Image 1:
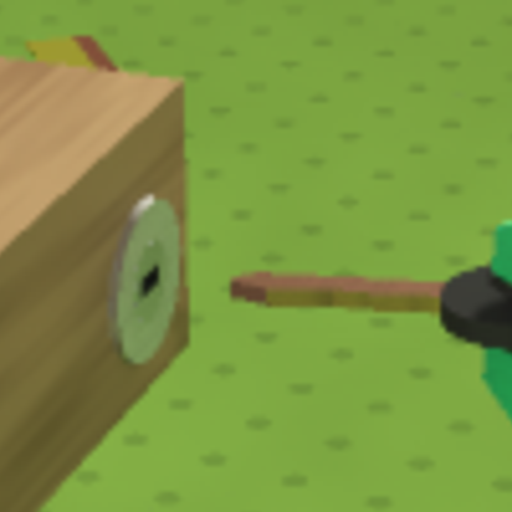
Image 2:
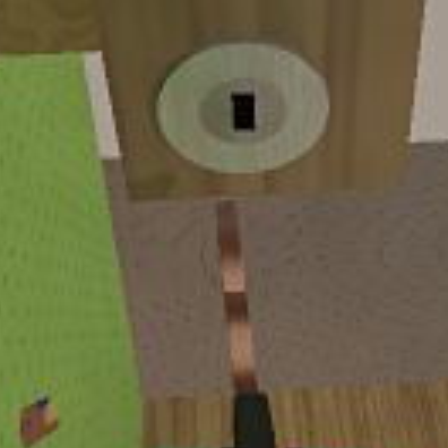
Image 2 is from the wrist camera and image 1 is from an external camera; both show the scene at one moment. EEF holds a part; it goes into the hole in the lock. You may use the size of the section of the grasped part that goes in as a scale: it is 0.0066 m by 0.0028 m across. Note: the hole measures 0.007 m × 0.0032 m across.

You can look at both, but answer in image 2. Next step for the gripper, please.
Tilt the part's tail end 3° to the left and 5° toward the viewer, pivoting on its tip. Move the part 3.3 mm to the right and 9.2 mm toward the viewer. Then slide it straight in.
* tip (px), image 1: (232, 287)
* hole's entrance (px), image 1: (150, 281)
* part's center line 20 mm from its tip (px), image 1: (363, 295)
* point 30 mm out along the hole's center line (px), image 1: (343, 310)
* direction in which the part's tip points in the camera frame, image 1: [-0.93, -0.03, 0.35]
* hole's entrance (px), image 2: (243, 112)
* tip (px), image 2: (224, 205)
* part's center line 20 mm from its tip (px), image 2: (238, 324)
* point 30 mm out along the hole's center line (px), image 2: (253, 275)
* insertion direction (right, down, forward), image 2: [-0.07, -0.74, 0.67]
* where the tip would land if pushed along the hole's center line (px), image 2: (222, 159)
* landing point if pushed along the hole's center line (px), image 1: (173, 278)
